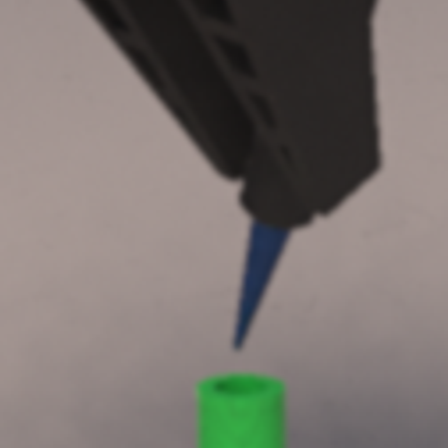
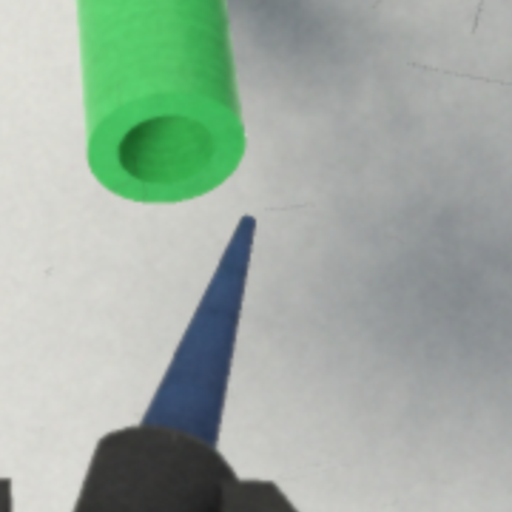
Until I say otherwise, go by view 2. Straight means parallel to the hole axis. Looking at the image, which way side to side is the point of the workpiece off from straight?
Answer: Right
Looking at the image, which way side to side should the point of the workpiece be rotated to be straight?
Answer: Left
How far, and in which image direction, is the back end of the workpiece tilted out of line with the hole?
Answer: 20° to the left
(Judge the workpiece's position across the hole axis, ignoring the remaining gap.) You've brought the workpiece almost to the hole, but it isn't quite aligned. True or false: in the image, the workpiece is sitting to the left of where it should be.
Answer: False
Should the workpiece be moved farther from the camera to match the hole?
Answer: No
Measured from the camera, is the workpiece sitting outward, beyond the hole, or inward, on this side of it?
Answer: Outward
